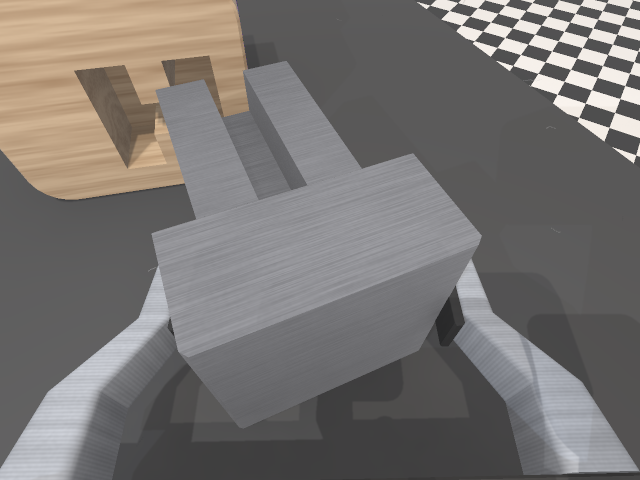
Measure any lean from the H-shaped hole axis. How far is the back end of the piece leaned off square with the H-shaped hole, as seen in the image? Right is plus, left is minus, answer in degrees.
11.0°
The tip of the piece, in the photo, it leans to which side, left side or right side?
left
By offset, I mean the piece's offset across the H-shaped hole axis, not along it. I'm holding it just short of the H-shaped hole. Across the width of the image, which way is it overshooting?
To the right.
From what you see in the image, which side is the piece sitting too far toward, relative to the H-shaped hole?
The right
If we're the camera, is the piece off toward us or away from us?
toward us
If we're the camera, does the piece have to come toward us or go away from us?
away from us
